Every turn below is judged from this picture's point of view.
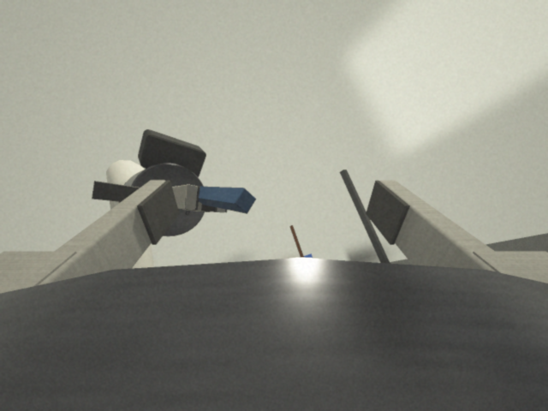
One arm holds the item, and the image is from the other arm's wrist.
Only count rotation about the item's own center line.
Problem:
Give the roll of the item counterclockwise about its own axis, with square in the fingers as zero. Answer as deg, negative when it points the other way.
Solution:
-28
